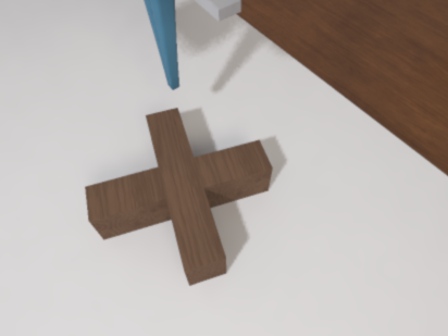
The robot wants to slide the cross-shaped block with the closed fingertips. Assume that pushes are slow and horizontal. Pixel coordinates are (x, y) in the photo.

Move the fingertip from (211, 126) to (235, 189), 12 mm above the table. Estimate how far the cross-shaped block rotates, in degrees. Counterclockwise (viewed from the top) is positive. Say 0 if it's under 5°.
-22
